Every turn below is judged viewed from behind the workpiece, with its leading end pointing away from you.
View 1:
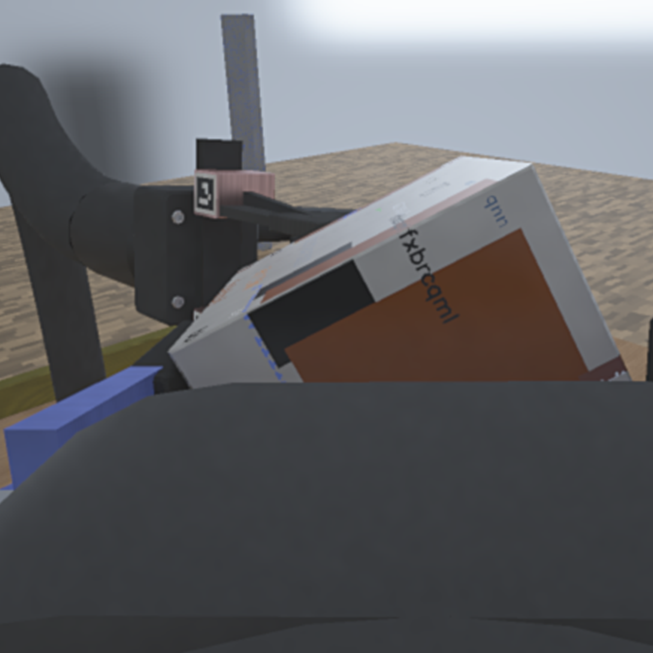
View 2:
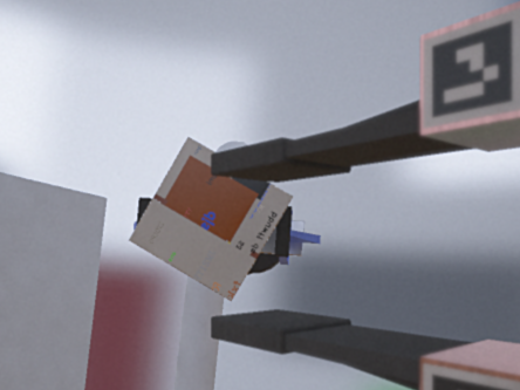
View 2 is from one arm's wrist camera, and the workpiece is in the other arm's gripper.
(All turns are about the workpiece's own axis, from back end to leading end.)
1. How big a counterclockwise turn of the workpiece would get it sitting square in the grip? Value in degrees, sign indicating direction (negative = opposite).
-26
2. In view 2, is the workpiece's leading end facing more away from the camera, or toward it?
toward
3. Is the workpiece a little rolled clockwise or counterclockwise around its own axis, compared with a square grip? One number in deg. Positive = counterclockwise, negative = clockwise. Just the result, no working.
+26
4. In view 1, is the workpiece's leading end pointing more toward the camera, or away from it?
away
